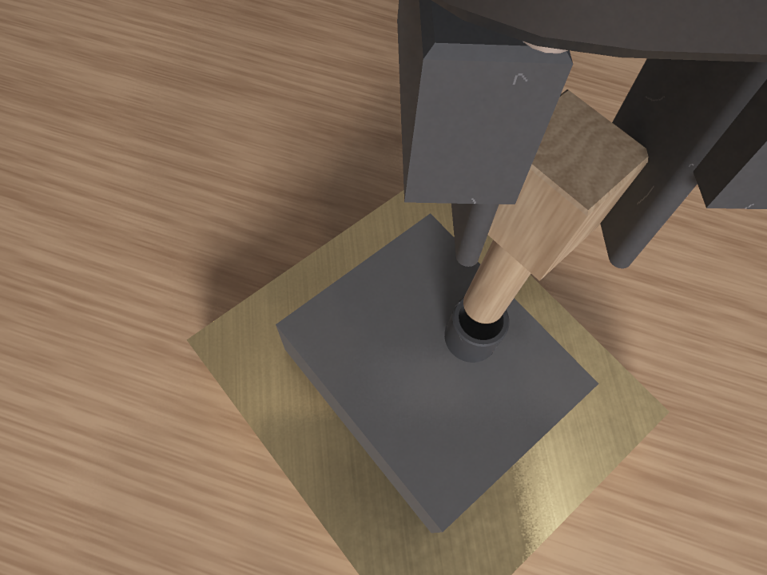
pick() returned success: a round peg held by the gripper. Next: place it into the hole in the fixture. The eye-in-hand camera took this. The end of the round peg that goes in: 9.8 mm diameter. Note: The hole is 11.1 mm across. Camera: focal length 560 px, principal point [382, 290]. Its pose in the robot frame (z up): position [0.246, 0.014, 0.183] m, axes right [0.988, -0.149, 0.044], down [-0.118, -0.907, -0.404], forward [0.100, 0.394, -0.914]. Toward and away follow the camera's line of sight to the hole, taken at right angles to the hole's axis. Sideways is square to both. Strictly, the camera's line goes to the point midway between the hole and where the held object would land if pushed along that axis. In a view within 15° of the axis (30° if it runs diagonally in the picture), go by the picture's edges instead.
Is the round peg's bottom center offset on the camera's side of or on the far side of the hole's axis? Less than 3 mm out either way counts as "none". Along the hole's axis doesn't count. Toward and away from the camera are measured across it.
none

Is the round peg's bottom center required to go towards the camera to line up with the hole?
Yes

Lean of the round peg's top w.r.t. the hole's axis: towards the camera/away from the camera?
Away

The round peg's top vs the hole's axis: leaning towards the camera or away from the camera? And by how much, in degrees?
Away, 4°

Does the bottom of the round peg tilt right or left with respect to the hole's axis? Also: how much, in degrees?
Left, 1°

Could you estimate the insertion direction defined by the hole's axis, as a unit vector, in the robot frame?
[0.00, 0.00, -1.00]

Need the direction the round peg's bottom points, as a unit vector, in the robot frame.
[-0.05, -0.04, -1.00]

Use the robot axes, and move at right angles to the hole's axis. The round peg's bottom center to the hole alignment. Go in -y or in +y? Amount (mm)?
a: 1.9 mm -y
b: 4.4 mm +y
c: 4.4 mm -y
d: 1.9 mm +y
a

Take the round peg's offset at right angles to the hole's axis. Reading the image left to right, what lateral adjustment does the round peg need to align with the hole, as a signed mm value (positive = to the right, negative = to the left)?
+1.1 mm

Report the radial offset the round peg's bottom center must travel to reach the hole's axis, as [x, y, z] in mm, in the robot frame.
[-0.1, -1.9, 0.0]

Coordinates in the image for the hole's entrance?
[481, 318]

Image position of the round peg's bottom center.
[482, 305]

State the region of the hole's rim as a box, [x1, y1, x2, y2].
[458, 297, 503, 340]

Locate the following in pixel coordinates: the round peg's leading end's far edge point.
[490, 292]

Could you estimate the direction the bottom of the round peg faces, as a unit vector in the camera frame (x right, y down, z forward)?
[-0.09, 0.44, 0.89]

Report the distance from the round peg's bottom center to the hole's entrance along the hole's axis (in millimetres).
3.6 mm

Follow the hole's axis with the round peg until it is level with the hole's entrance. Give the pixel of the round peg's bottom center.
[479, 311]

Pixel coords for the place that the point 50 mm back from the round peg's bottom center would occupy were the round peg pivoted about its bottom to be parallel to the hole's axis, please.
[549, 184]

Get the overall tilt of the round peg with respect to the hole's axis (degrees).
4°
